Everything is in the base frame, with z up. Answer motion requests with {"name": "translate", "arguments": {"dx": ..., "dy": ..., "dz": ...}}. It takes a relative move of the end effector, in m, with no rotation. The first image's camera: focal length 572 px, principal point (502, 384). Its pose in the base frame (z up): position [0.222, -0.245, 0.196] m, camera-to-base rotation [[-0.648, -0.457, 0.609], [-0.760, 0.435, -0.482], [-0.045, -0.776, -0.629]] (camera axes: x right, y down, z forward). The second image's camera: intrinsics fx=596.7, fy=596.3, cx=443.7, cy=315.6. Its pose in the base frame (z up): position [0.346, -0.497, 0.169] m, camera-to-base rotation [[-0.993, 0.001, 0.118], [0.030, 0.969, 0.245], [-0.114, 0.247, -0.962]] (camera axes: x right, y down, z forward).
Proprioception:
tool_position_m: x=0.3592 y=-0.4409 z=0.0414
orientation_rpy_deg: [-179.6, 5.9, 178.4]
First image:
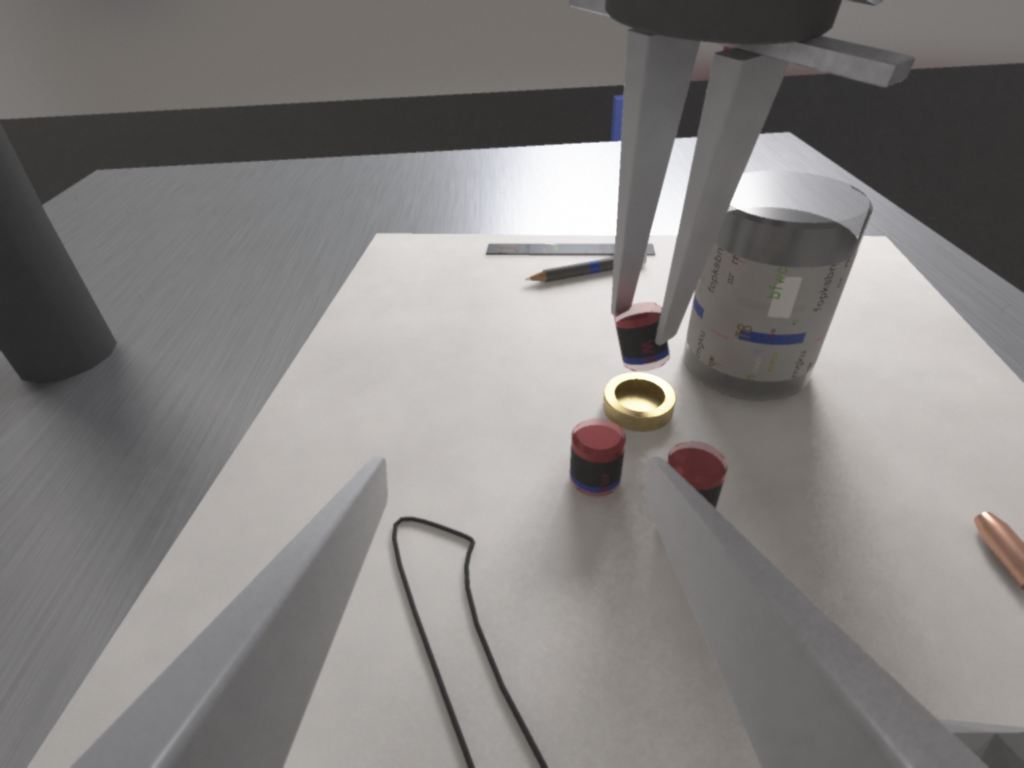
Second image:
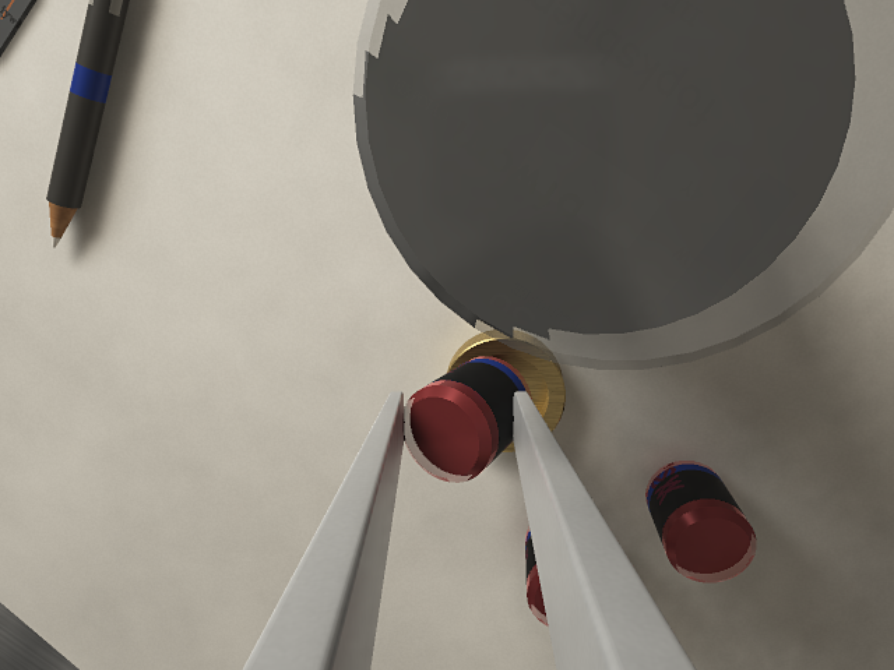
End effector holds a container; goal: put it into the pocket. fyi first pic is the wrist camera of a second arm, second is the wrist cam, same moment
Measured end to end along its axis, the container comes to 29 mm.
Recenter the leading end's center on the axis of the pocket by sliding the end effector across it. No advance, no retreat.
{"name": "translate", "arguments": {"dx": -0.0021, "dy": 0.0059, "dz": 0.0000}}
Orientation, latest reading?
[-179.6, 5.9, 178.4]
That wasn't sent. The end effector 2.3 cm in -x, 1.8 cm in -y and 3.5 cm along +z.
{"name": "translate", "arguments": {"dx": -0.0230, "dy": -0.0180, "dz": 0.0350}}
